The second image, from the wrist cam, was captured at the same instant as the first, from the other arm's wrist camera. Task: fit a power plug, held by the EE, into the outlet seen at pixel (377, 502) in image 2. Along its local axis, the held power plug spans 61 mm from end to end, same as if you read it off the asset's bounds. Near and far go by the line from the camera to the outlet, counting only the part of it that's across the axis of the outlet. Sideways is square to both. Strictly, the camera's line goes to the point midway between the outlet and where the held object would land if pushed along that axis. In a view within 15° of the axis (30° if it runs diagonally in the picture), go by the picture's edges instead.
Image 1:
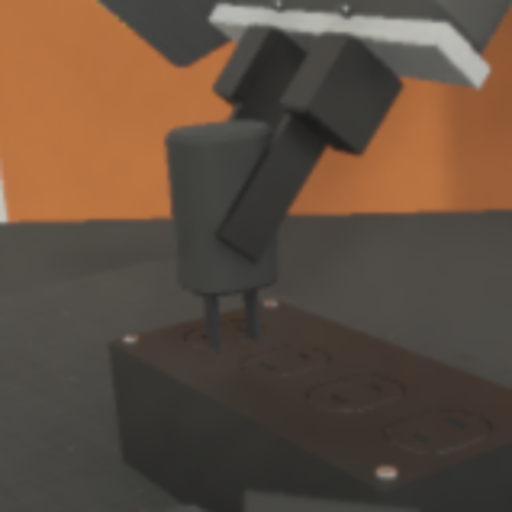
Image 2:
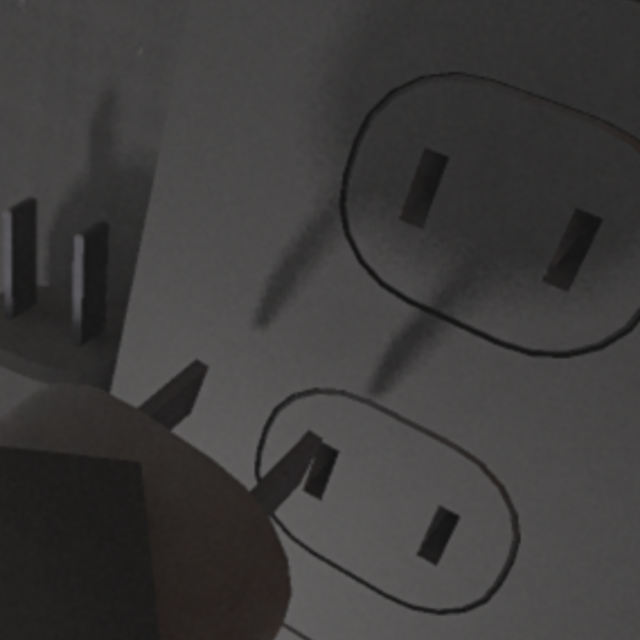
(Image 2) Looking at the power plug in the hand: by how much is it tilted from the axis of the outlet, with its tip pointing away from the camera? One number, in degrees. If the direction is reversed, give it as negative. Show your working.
If it were straight, the power plug would be seen about 42° from end-on
It's seen about 42° from end-on
Its tail end leans 42 - 42 = 0°
So: 0

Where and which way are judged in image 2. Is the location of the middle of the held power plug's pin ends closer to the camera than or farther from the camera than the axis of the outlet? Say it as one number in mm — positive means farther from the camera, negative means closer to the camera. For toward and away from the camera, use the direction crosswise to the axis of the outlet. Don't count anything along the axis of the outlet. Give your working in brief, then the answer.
Image 2: tip at (250, 419), outlet at (377, 502)
Image 1: tip at (234, 344), outlet at (285, 360)
Let g be the gap along the axis, d the offset away from image 2's camera, and s the offset to the right in image 2
s ≈ -14.3 mm
In image 2 it looks 1.2 mm out along the axis: 0.66 g + 0.75 d + 0.07 s = 1.2
In image 1 it looks 5.4 mm out along the axis: 0.94 g - 0.33 d + 0.1 s = 5.4
Solving: g = 6.3 mm, d = -2.6 mm
So: -2.6

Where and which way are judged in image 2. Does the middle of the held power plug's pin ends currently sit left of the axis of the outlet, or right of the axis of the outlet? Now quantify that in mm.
14.3 mm left

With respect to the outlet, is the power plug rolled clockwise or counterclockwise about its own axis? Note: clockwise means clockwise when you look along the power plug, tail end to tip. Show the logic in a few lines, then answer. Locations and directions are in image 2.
Across its tip, its midline runs from (189, 380) to (313, 459)
Matched to the outlet, that would run from (188, 385) to (315, 455)
So it's rolled about 5° clockwise
So: Clockwise

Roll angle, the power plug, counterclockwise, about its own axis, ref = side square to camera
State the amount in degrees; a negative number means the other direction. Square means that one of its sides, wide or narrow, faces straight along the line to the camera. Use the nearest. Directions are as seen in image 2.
+17

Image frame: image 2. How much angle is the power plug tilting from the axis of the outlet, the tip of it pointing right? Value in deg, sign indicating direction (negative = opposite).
0
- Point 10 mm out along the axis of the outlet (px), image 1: (283, 328)
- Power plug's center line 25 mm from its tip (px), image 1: (228, 260)
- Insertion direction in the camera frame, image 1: [0.04, 0.91, 0.41]
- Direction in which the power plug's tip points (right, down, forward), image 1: [0.04, 0.91, 0.41]
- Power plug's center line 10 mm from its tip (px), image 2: (196, 470)
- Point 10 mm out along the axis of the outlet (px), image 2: (333, 557)
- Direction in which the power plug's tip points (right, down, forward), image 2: [0.62, -0.43, 0.66]
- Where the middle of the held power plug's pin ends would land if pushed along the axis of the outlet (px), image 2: (281, 389)
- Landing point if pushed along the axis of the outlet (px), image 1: (235, 365)
